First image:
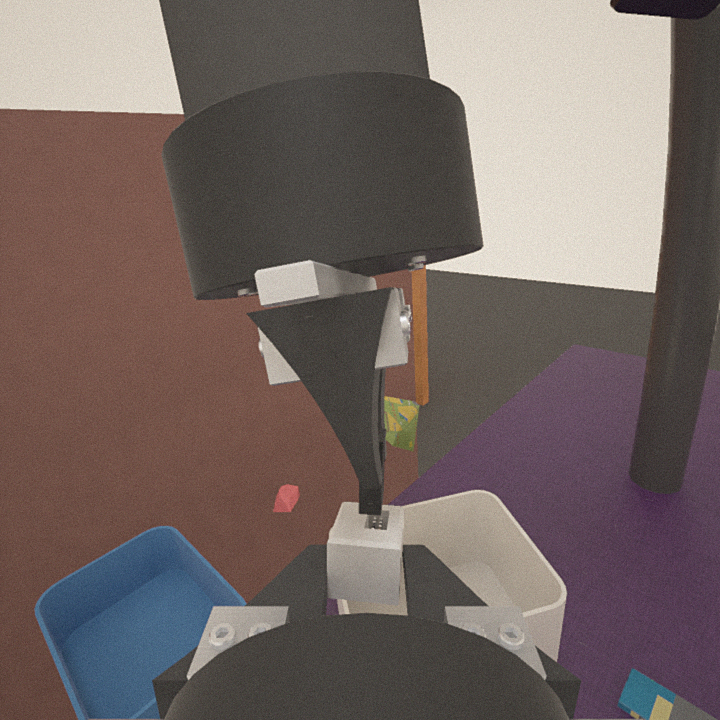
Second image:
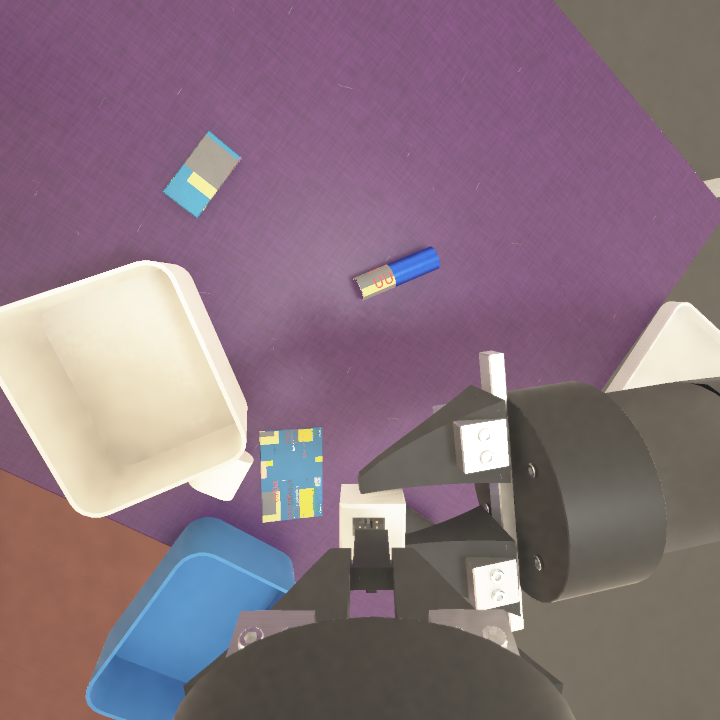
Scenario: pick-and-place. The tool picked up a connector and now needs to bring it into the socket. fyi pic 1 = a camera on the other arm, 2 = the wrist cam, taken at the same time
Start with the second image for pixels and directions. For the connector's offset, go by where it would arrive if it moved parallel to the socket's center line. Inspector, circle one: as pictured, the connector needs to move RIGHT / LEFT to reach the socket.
Left
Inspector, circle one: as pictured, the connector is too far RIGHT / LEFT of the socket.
Right
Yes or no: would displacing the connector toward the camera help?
Yes
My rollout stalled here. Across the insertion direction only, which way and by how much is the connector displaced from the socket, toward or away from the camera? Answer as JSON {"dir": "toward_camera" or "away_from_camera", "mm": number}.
{"dir": "away_from_camera", "mm": 1.8}
